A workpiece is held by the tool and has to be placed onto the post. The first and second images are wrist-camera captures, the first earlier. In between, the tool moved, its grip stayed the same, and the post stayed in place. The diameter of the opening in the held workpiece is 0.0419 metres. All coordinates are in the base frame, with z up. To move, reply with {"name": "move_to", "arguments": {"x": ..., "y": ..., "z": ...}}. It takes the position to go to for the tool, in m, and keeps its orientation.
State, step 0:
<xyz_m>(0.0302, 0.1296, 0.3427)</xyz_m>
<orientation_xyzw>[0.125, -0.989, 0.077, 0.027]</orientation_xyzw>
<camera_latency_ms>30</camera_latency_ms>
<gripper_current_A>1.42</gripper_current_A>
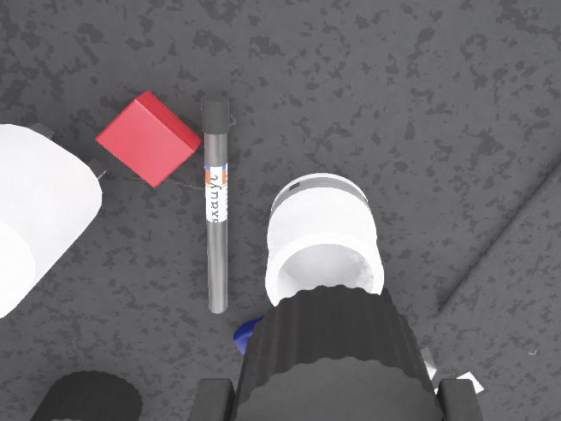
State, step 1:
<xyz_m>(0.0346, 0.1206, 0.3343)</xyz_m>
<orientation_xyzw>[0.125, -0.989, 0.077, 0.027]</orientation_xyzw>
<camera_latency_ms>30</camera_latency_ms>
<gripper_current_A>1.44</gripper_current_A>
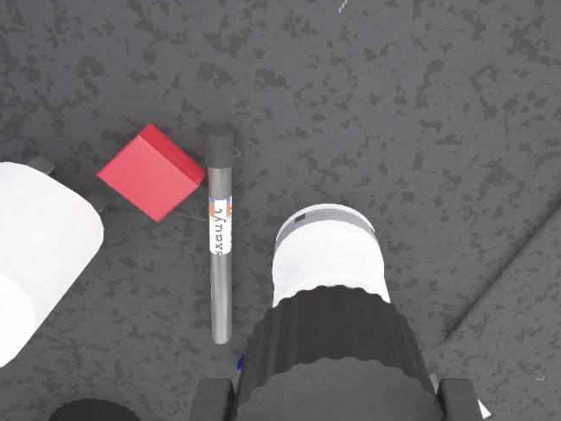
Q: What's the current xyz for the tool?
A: (0.0346, 0.1206, 0.3343)
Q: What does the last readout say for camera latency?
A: 30 ms
